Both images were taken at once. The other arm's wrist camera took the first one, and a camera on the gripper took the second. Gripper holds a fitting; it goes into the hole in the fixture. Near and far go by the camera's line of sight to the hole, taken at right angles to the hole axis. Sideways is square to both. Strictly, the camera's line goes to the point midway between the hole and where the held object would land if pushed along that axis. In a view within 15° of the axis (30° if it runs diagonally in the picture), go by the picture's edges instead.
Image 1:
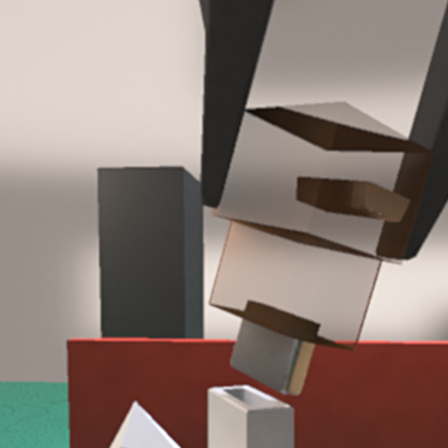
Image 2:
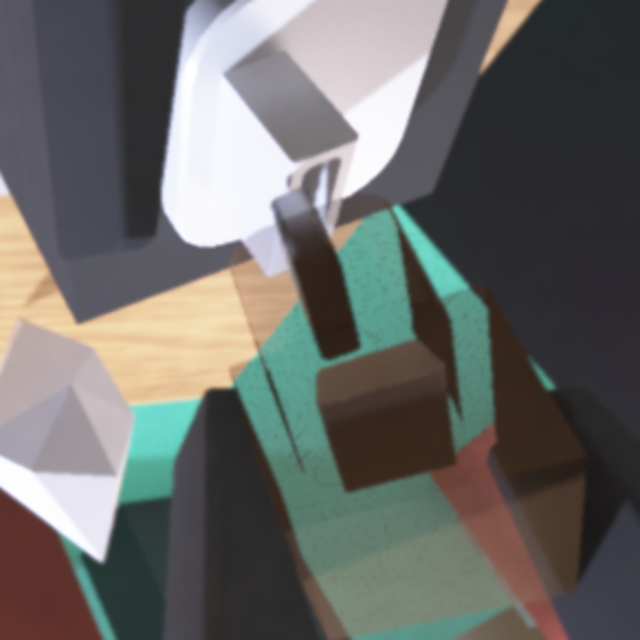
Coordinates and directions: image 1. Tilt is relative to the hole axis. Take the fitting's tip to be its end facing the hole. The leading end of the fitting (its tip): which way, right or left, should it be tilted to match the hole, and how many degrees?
Right, 16°
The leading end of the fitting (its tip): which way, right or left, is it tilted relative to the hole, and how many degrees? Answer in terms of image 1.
Left, 16°
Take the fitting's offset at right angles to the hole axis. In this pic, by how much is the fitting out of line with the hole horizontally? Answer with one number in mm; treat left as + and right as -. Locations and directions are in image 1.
-3 mm
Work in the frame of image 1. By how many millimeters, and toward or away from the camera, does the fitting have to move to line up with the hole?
1 mm toward the camera.
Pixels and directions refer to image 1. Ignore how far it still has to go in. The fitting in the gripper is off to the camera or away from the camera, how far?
Away from the camera, 1 mm.
